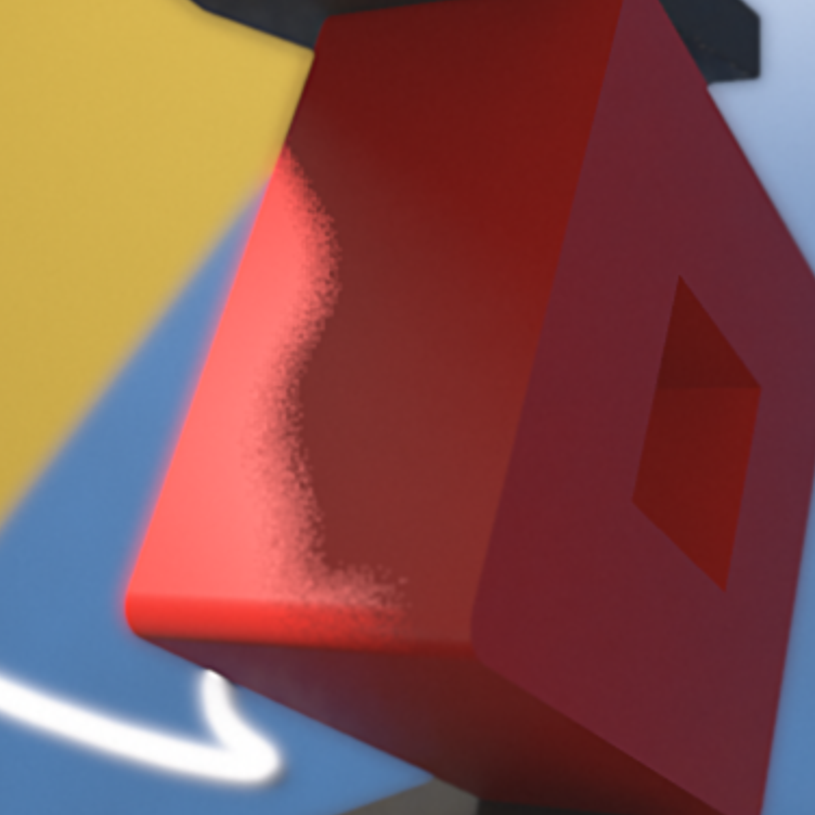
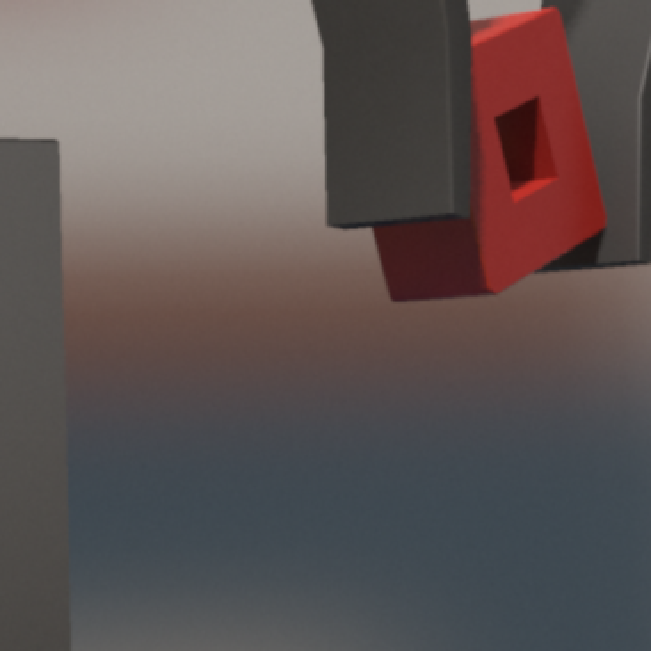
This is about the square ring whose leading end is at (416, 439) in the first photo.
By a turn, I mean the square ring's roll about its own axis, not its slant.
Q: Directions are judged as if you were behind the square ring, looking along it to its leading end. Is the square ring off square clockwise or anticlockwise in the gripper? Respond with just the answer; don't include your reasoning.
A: clockwise
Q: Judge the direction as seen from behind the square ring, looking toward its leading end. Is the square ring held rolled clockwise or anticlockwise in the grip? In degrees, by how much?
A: clockwise, 25 degrees
